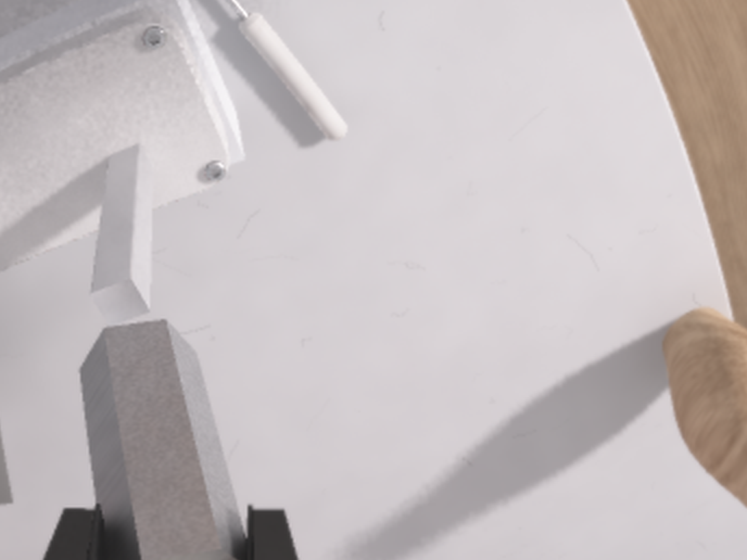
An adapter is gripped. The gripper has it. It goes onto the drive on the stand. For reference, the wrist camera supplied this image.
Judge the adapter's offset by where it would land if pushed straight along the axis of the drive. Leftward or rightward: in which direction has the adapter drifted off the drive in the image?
Rightward
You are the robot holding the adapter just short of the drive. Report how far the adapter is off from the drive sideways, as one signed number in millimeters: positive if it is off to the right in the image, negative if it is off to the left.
+4.1 mm
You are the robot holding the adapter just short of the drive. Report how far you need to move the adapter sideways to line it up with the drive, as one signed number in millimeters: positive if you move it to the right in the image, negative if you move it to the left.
-4.1 mm
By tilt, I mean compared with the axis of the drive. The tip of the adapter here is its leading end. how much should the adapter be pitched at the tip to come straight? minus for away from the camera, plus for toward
-3°
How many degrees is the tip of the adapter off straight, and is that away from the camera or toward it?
3°, toward the camera
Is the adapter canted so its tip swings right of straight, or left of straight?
Left
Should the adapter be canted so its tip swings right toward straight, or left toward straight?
Right
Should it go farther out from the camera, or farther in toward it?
Farther in toward the camera, 3.3 mm.
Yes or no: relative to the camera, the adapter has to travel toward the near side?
Yes
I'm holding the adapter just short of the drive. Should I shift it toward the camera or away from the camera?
I should shift it toward the camera.
